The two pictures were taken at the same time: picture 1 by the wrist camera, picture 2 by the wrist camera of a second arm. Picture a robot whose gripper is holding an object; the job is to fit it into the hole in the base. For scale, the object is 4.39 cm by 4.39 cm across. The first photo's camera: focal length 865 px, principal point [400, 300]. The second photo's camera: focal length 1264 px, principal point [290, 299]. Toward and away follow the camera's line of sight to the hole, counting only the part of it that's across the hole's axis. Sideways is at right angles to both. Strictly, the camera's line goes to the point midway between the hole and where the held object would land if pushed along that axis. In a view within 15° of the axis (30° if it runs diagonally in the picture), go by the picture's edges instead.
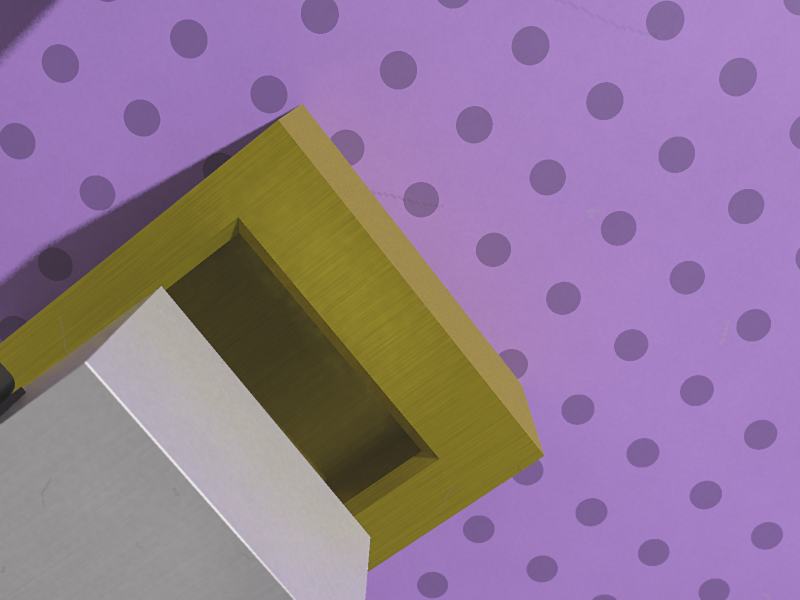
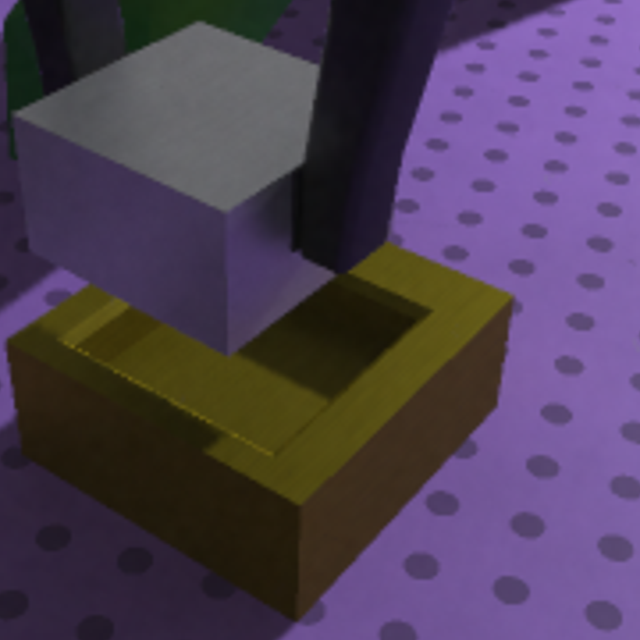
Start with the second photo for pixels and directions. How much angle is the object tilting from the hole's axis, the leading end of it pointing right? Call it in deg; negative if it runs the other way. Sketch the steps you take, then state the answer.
Leading end at [213, 241]
20 mm back along its center line: [211, 139]
If it were straight, that would be at [211, 139]
The difference has a component of 0.3 px left
At about 6.2 px/mm, that's 0.3 / 6.2 = 0.0 mm
Its back end leans asin(0.0 / 20) = 0° that way
Final answer: 0
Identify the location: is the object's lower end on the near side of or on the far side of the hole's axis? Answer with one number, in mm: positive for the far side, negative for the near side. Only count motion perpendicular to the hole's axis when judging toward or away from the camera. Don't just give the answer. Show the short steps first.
The second photo: leading end at [213, 241], hole at [248, 324]
The first photo: leading end at [143, 503], hole at [221, 431]
Let g be the gap along the axis, d the offset away from the second photo's camera, and s the offset to the right in the second photo
s ≈ -6.0 mm
In the second photo it looks 14.3 mm out along the axis: 0.78 g + 0.62 d + 0.01 s = 14.3
In the first photo it looks 12.8 mm out along the axis: 0.48 g - 0.86 d - 0.2 s = 12.8
Solving: g = 20.2 mm, d = -2.2 mm
Final answer: -2.2
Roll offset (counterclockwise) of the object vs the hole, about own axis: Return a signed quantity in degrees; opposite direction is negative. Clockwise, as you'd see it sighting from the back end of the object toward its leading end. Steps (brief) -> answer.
Across its leading end, its midline runs from [121, 197] to [315, 290]
Matched to the hole, that would run from [119, 198] to [318, 288]
So it's rolled about 2° clockwise
Final answer: -2
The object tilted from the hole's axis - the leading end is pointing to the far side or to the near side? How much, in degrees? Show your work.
If it were straight, the object would be seen about 55° from end-on
It's seen about 55° from end-on
Its back end leans 55 - 55 = 0°
Final answer: 0°
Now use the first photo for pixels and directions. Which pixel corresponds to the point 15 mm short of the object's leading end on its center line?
[106, 568]
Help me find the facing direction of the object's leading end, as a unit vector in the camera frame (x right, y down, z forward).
[0.01, -0.29, 0.96]
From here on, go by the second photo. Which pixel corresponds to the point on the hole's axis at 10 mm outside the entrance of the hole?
[248, 280]
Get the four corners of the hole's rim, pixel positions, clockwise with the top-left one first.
[72, 338], [230, 227], [419, 311], [272, 445]
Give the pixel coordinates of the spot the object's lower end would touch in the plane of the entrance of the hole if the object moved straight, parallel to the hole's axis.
[215, 333]
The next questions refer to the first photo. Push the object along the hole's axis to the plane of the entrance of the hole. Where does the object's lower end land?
[181, 436]
